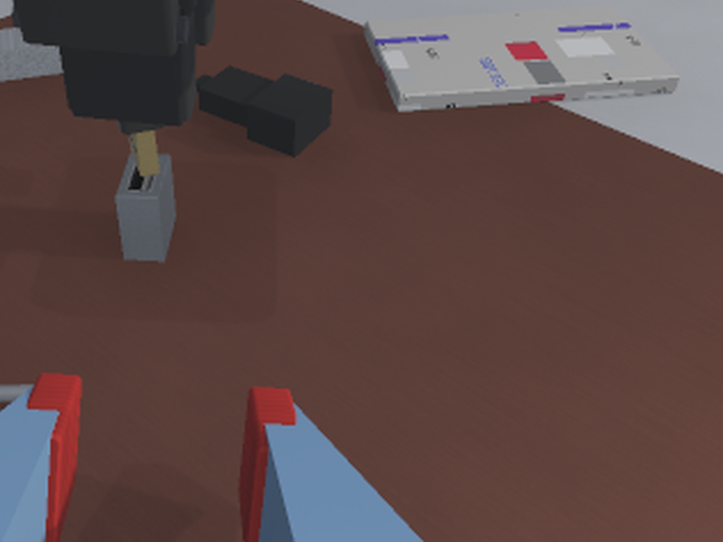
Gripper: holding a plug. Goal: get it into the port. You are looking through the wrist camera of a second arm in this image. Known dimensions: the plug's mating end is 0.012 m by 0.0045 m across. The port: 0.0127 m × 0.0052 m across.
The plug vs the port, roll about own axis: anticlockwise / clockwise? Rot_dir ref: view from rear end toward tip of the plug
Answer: Anticlockwise
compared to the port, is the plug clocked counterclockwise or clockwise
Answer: counterclockwise
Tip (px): (145, 163)
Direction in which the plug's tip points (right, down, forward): [0.05, 0.83, 0.55]
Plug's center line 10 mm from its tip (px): (140, 126)
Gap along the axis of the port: 5 mm
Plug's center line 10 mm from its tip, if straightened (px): (141, 128)
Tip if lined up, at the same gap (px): (141, 157)
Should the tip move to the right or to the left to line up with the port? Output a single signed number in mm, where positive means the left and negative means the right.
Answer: 1
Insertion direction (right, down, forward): [0.01, 0.77, 0.64]
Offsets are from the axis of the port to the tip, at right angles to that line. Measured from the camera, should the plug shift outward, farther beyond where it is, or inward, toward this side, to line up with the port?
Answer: Outward
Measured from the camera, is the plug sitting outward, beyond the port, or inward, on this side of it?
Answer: Inward
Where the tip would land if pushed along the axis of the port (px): (147, 181)
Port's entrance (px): (143, 174)
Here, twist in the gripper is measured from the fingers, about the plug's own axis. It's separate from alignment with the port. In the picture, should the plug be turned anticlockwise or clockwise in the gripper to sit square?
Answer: clockwise
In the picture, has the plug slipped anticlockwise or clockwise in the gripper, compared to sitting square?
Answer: anticlockwise
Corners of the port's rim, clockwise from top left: (138, 158), (158, 159), (149, 191), (127, 189)
